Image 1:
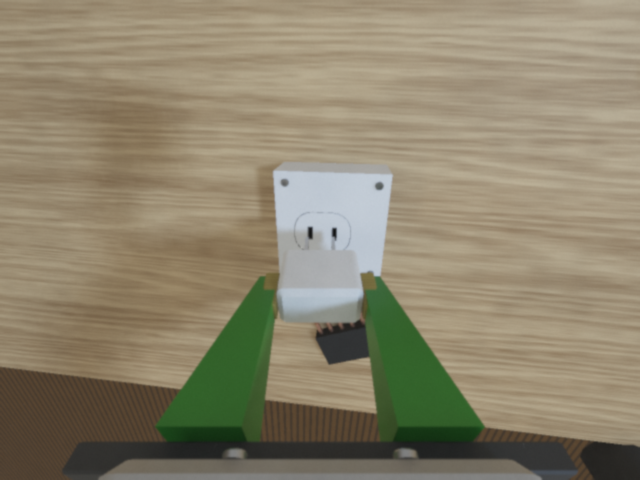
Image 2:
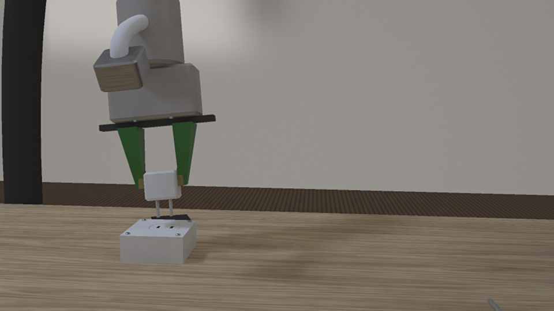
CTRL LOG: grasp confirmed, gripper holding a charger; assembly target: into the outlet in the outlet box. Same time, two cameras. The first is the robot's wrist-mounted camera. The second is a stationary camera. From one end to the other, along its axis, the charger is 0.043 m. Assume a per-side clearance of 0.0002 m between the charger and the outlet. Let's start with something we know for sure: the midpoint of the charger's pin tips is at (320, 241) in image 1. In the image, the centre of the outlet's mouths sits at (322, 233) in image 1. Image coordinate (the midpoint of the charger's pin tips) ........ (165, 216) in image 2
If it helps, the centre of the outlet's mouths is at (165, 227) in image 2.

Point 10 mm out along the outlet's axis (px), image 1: (320, 241)
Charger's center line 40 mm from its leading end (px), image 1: (320, 303)
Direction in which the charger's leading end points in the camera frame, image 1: [0.00, -0.58, 0.81]
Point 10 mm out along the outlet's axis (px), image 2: (165, 216)
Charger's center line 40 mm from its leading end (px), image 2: (161, 174)
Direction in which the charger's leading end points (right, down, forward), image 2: [0.09, 1.00, -0.05]
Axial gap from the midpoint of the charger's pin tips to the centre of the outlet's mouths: 10.1 mm
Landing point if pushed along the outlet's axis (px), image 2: (165, 227)
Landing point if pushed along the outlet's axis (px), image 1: (322, 233)
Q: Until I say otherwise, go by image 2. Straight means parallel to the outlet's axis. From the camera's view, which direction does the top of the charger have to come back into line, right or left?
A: Right
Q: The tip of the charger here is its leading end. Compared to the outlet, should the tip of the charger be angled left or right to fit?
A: Left.
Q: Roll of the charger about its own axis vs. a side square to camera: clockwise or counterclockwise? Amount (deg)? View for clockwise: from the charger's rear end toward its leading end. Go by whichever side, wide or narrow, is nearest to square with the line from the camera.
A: Hard to tell from this view: somewhere between 23.0° clockwise and 7.0° counterclockwise. I'd look again from closer, or from another side.
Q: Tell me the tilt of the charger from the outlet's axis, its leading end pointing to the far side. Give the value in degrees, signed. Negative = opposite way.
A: -11.0
